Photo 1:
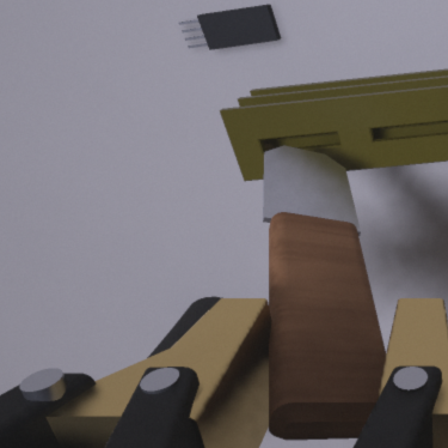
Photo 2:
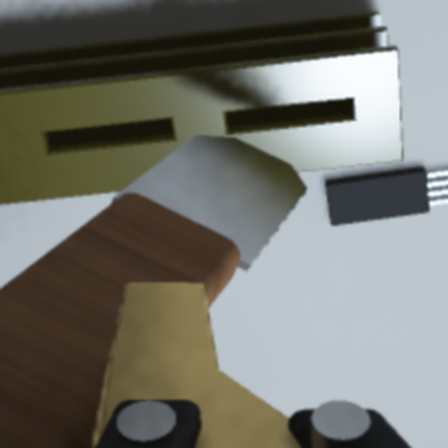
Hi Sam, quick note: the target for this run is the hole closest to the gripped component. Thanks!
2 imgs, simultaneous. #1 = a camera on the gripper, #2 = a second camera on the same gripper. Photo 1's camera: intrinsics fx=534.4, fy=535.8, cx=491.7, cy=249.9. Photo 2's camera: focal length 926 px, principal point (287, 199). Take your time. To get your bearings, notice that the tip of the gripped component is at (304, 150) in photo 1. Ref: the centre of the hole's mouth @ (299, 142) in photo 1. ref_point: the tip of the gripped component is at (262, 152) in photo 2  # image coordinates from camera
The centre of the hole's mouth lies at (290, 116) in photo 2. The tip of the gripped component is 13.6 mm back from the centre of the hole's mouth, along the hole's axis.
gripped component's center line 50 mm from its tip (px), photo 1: (315, 241)
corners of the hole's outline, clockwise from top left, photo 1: (258, 140), (337, 132), (340, 145), (263, 153)
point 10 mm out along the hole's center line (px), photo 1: (290, 153)
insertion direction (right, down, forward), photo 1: [-0.02, -0.50, 0.87]
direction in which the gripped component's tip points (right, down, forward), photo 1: [-0.32, -0.56, 0.76]
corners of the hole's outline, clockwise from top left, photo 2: (224, 112), (352, 98), (354, 119), (227, 133)
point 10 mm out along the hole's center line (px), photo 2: (292, 134)
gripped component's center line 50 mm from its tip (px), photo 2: (163, 250)
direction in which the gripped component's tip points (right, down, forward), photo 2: [0.26, -0.32, 0.91]
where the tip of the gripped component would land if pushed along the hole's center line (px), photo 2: (261, 126)
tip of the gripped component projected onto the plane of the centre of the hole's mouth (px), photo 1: (316, 136)
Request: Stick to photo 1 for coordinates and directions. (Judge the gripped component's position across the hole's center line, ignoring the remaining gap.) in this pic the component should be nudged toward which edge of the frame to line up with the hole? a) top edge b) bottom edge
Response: b
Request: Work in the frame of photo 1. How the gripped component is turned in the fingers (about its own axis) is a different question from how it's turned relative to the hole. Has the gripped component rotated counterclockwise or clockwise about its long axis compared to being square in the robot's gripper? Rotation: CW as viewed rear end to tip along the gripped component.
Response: clockwise
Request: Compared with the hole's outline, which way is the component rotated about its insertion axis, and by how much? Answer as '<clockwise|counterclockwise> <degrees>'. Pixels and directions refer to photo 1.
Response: clockwise 27.0
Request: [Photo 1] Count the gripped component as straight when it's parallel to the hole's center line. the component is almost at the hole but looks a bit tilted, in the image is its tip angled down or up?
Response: its tip is angled up.
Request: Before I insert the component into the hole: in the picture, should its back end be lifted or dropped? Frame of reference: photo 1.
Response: Lifted
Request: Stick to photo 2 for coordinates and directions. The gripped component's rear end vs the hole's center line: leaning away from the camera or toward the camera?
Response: toward
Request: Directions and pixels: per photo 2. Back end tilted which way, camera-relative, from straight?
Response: Toward the camera.
